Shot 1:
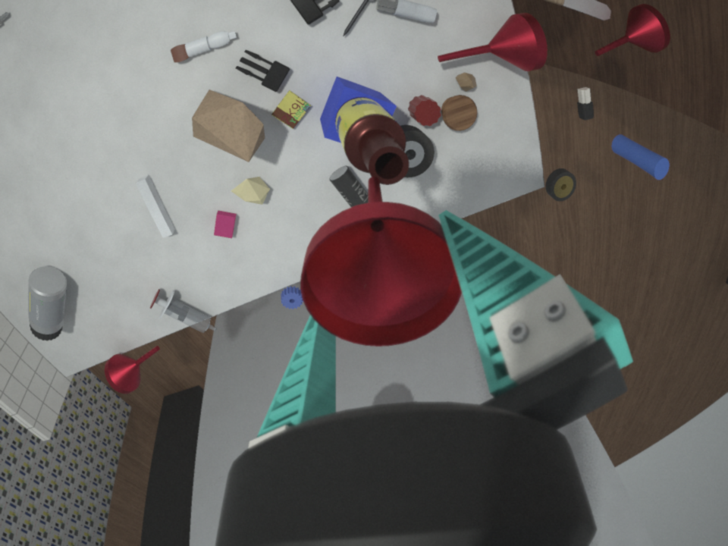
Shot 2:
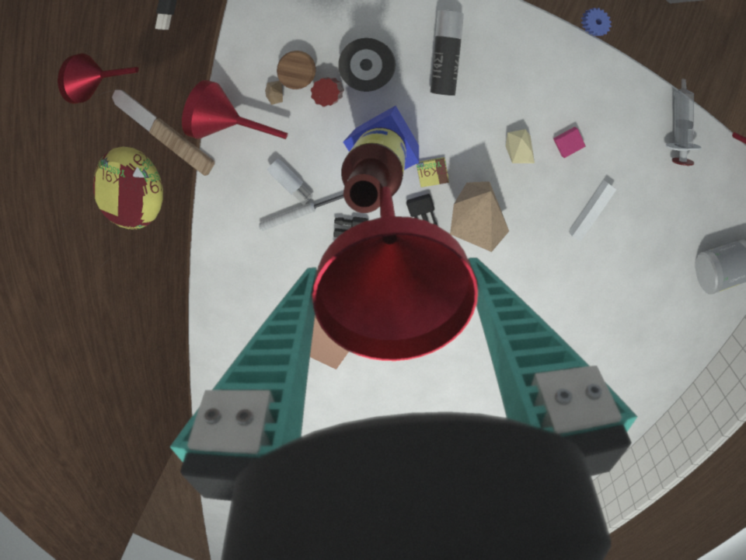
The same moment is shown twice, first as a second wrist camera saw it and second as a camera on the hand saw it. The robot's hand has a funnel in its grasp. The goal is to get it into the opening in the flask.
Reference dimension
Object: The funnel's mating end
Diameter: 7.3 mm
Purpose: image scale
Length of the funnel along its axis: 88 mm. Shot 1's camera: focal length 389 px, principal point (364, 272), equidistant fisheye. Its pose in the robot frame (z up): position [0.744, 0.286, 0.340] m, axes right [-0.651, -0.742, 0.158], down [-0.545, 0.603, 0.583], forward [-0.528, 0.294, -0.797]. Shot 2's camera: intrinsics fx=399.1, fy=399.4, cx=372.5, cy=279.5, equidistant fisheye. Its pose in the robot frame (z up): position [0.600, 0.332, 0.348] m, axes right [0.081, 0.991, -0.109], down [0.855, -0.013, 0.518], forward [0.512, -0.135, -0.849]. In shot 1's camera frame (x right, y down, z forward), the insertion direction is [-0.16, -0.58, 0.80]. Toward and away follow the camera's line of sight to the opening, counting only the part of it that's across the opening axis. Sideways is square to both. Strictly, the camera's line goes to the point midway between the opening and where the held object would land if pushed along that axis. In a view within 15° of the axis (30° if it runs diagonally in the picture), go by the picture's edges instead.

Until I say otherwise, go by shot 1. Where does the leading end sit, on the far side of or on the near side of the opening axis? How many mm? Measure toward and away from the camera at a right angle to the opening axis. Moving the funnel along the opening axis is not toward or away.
Far side, 3.5 mm
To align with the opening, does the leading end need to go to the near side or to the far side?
Near side
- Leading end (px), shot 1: (373, 181)
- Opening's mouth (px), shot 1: (389, 165)
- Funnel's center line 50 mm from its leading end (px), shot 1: (377, 230)
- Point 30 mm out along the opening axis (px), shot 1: (403, 189)
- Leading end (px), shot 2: (385, 192)
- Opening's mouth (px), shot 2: (363, 194)
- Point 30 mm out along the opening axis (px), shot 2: (354, 216)
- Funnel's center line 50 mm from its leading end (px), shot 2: (390, 243)
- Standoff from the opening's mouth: 0.6 mm
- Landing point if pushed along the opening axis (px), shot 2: (385, 191)
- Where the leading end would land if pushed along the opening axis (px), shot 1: (373, 181)
